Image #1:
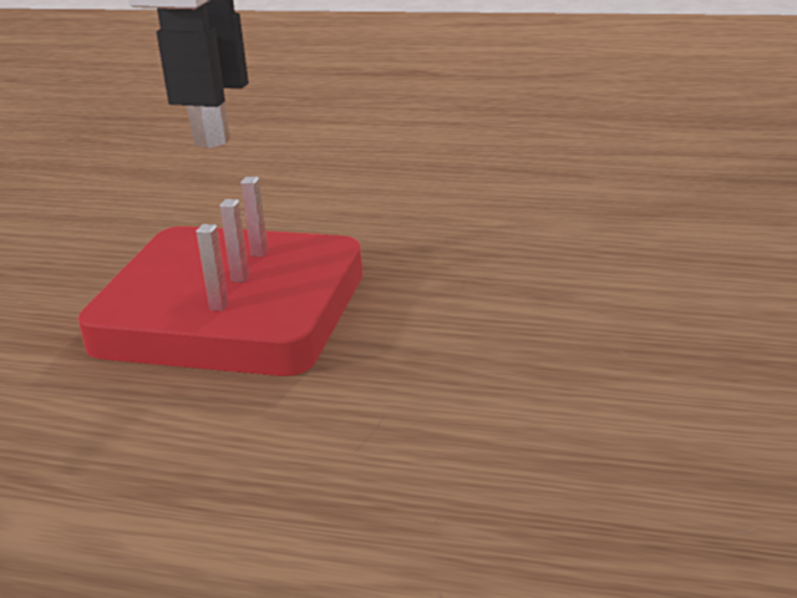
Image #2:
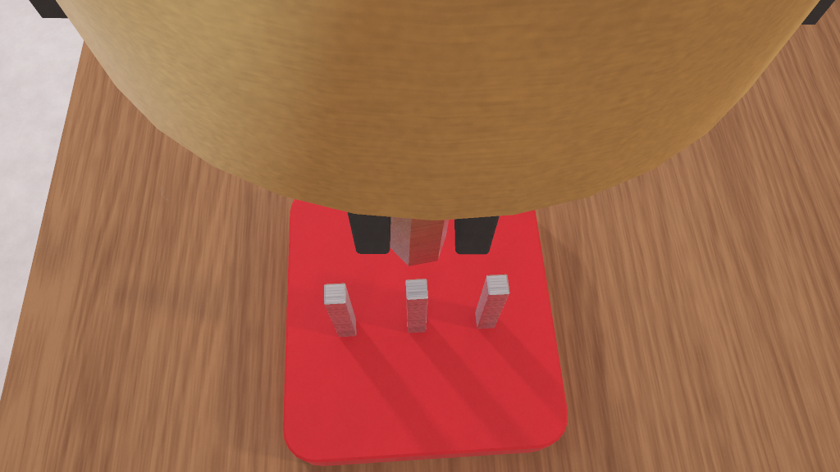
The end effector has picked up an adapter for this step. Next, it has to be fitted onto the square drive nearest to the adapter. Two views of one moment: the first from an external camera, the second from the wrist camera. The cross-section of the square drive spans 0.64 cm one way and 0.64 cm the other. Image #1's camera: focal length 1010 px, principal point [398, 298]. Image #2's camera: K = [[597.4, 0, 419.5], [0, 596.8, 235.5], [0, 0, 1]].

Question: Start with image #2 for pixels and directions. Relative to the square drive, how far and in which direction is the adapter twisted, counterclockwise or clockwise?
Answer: It's twisted 9° counterclockwise.
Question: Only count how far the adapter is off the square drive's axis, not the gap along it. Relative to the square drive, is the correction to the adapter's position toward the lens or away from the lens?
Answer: Toward the lens
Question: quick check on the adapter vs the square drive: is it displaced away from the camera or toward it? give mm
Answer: away from the camera, 3.5 mm
